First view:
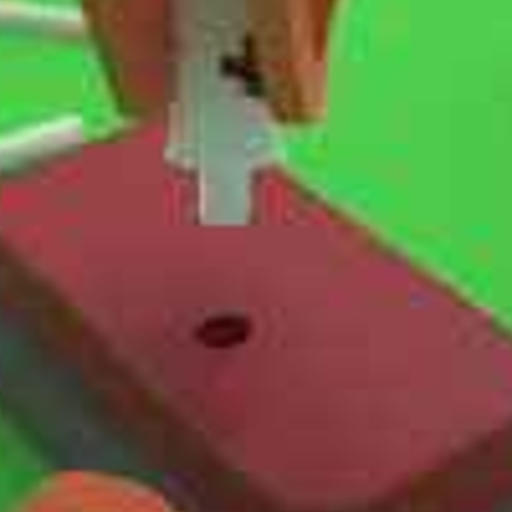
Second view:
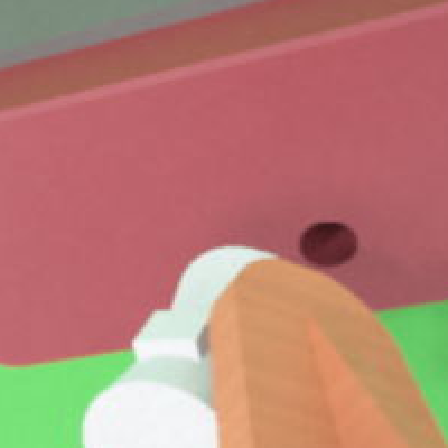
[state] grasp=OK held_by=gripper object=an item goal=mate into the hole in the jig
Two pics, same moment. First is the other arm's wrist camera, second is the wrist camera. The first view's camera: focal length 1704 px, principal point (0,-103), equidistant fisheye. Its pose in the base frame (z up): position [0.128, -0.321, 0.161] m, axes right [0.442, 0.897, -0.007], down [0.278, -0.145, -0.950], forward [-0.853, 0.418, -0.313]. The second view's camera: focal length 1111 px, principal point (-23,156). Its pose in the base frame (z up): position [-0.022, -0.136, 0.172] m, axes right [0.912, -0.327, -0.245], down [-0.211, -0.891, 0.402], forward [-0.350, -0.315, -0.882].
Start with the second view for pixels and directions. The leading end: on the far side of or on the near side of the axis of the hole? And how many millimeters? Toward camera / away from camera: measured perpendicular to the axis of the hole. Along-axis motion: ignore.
4.9 mm to the near side

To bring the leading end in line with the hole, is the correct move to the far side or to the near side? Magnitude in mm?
4.9 mm to the far side

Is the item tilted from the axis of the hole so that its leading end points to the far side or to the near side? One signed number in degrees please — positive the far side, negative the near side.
12

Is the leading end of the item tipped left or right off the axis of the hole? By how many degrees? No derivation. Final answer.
15° right

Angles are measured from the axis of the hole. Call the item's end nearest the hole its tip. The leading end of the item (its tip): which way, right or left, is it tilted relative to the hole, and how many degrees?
Right, 15°
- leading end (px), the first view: (225,219)
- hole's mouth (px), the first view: (223,331)
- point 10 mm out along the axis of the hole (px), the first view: (217,272)
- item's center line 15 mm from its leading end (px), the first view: (224,112)
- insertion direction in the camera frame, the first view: [0.15, 0.91, 0.38]
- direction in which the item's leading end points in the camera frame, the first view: [0.03, 1.00, 0.08]
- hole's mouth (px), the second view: (328,244)
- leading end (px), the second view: (263,275)
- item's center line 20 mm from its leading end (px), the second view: (217,356)
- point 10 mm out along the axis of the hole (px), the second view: (333,292)
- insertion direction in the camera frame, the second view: [0.19, -0.54, 0.82]
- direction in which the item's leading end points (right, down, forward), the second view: [0.47, -0.36, 0.81]
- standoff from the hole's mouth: 12.1 mm
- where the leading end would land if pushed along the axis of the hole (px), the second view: (262,218)
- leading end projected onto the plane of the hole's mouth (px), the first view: (232,290)
